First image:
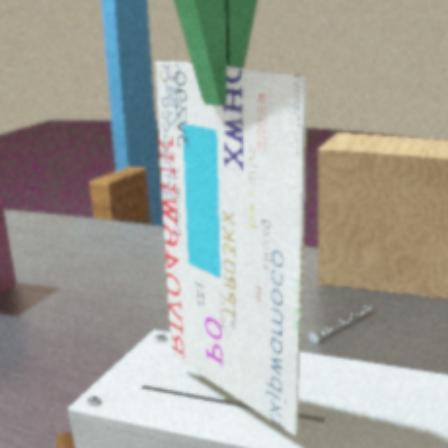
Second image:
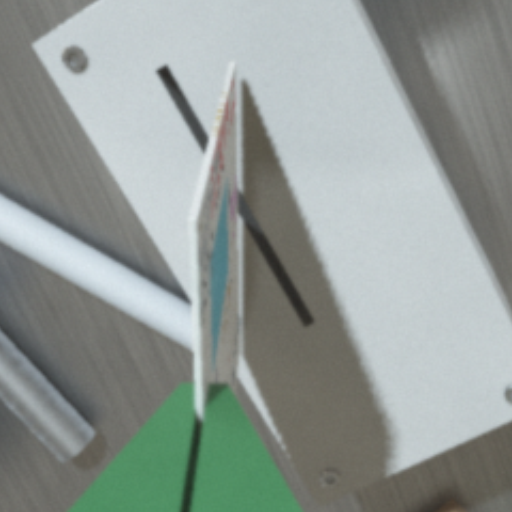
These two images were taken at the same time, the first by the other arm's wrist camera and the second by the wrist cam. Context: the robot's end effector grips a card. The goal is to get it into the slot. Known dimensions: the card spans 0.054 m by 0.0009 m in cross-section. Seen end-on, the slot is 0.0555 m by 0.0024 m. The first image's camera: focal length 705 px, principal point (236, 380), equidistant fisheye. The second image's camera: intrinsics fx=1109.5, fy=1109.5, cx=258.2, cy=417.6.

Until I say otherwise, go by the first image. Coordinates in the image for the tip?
(229, 391)
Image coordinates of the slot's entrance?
(228, 402)
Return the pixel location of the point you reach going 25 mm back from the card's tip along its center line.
(227, 308)
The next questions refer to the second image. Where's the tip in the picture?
(235, 214)
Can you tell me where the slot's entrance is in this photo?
(239, 202)
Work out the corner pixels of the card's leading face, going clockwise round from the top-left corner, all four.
(230, 70), (235, 70), (239, 343), (235, 343)
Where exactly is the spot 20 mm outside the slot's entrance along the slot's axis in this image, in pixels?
(232, 235)
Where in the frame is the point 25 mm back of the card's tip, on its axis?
(228, 262)
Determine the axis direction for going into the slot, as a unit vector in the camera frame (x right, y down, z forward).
[0.05, -0.45, 0.89]
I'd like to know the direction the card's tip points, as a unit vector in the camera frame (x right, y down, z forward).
[0.03, -0.47, 0.88]
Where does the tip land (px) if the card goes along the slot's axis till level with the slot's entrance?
(236, 208)
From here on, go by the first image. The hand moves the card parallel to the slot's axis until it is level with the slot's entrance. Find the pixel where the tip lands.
(229, 404)
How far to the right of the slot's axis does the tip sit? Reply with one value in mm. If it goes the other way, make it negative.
0.3
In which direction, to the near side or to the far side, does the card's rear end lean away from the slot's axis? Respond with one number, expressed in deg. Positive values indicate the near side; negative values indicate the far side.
0
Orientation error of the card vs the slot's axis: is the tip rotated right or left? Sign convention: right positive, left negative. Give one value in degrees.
-2
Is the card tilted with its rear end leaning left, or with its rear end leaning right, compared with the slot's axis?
right
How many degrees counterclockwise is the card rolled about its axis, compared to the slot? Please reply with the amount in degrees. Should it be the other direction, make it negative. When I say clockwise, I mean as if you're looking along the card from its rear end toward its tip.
-29
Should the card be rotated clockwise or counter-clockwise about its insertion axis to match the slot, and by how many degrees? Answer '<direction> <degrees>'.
counter-clockwise 29
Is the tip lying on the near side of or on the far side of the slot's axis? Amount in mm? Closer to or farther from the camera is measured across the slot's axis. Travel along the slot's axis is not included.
near side, 1.1 mm
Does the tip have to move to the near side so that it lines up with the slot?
no
